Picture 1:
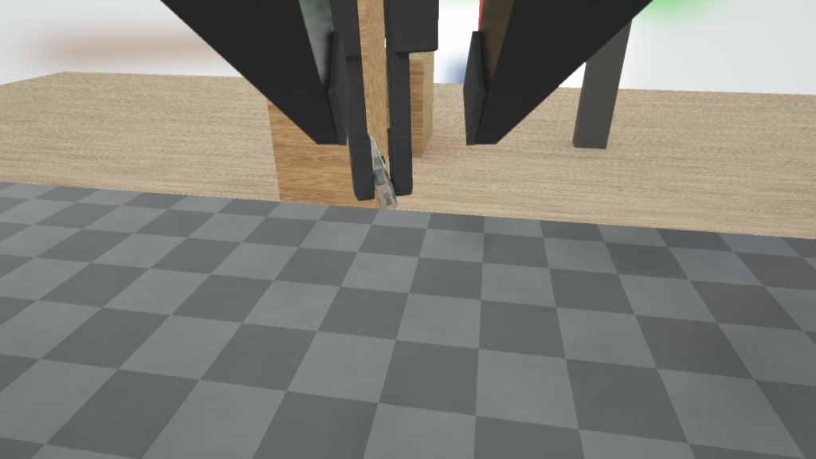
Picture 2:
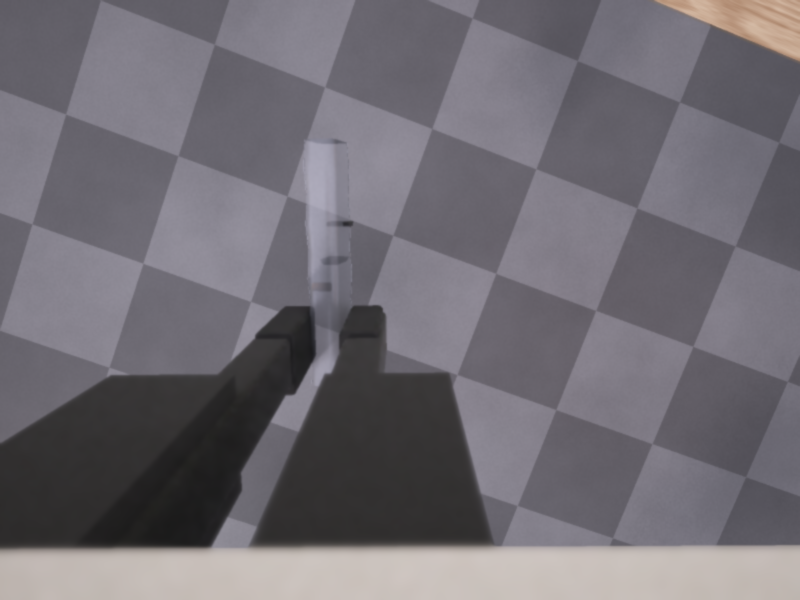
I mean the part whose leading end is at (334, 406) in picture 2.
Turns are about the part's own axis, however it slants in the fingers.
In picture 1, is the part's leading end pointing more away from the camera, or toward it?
Toward
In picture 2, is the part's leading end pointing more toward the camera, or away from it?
Away
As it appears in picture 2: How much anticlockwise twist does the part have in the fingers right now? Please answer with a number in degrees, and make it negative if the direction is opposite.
-10
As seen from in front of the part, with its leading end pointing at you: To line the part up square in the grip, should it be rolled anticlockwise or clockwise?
Clockwise
